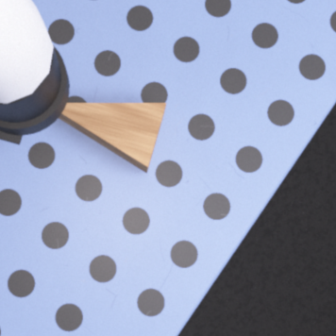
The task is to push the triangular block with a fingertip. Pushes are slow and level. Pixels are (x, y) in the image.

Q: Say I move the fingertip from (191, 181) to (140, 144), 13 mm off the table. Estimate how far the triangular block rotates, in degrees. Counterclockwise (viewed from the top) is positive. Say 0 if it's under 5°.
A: 0

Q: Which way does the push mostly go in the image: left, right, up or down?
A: left
